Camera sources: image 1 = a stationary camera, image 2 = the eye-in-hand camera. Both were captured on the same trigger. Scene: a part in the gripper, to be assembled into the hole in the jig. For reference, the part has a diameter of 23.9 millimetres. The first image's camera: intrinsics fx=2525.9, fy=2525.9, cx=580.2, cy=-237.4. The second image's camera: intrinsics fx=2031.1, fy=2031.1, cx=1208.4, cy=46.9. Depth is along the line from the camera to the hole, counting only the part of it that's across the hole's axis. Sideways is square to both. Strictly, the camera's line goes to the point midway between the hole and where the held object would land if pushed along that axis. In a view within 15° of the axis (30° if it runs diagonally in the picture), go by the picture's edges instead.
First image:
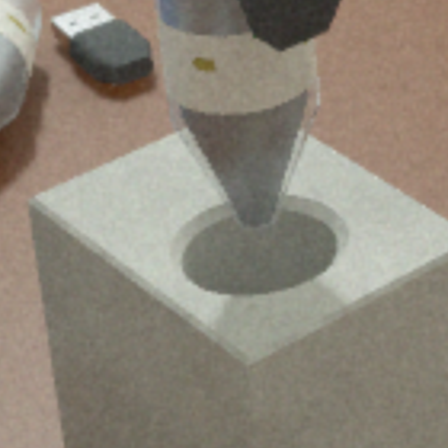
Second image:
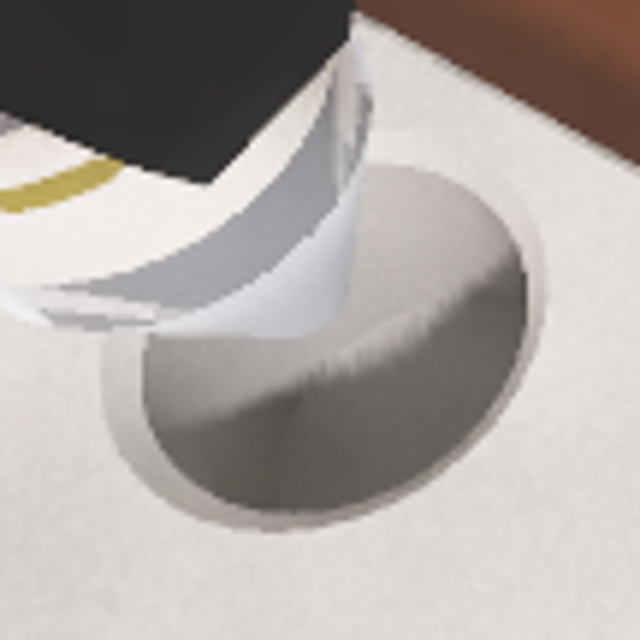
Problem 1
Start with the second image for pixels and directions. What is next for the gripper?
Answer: It's lined up and straight, so slide it straight in.
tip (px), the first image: x=257, y=222
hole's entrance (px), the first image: x=258, y=243
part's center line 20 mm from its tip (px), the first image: x=245, y=115
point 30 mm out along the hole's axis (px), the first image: x=241, y=82
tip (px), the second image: x=301, y=294
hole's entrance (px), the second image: x=326, y=318
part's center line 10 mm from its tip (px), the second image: x=239, y=226
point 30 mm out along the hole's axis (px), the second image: x=121, y=92
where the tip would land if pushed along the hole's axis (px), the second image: x=324, y=320
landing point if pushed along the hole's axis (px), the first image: x=259, y=243

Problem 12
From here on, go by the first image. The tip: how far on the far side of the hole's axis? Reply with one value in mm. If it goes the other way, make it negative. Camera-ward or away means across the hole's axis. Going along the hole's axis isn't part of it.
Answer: 0.0

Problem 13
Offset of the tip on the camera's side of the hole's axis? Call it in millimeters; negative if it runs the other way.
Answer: 0.0
